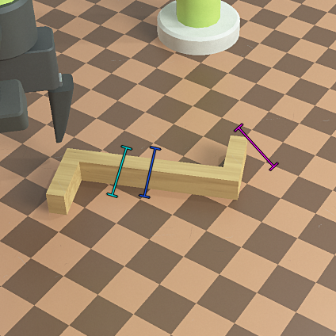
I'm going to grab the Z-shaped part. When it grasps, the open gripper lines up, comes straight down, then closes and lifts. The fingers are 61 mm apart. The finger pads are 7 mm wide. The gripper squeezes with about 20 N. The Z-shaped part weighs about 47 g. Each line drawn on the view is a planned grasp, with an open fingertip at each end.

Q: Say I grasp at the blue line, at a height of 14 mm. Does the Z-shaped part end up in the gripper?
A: Yes
